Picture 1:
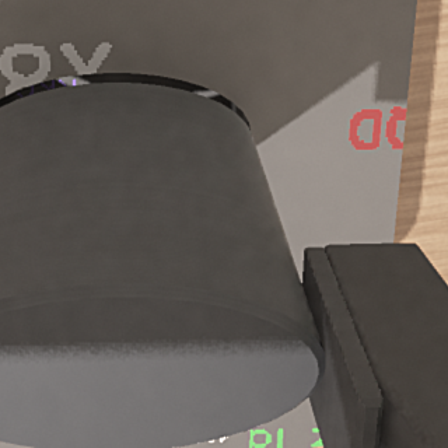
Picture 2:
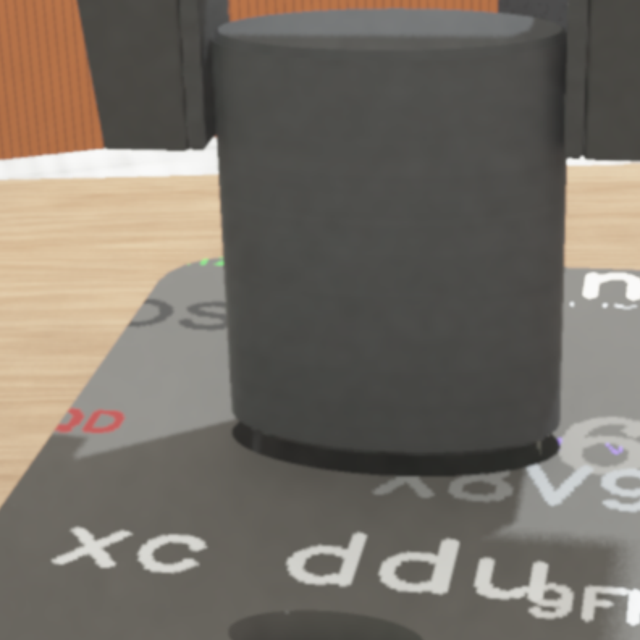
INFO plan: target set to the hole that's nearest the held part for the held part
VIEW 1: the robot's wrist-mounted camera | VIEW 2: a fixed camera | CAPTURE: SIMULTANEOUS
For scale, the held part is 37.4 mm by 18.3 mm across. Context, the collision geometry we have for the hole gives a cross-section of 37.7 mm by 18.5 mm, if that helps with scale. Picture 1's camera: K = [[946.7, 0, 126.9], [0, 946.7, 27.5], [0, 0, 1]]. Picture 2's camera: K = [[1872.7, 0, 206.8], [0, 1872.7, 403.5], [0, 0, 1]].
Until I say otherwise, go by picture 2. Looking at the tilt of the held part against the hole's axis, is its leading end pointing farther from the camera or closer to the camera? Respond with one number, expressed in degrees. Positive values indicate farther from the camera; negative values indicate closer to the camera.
0.0
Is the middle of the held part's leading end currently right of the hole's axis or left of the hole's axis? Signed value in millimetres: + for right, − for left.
0.0
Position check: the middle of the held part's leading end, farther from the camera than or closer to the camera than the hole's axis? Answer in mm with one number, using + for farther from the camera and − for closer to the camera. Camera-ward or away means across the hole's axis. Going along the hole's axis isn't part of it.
0.0
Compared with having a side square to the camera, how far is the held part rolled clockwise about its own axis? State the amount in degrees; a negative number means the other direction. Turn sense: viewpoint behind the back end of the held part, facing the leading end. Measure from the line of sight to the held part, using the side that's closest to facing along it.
9.2
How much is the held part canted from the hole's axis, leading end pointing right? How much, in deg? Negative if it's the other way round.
0.0
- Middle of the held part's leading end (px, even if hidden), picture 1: x=111, y=143
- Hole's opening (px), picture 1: x=111, y=136
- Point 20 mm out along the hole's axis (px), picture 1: x=112, y=214
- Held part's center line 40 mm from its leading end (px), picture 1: x=114, y=339
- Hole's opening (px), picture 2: x=393, y=437
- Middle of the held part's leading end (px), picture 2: x=392, y=420
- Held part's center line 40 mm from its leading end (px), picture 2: x=387, y=77
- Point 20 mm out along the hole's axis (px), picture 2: x=390, y=274
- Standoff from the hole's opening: 2.1 mm
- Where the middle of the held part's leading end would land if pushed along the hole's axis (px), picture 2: x=393, y=437
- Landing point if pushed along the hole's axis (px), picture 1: x=111, y=136
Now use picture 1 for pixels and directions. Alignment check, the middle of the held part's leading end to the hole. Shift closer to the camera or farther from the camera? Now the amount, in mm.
0.0 mm
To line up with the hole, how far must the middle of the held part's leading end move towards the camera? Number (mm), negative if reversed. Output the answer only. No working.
0.0
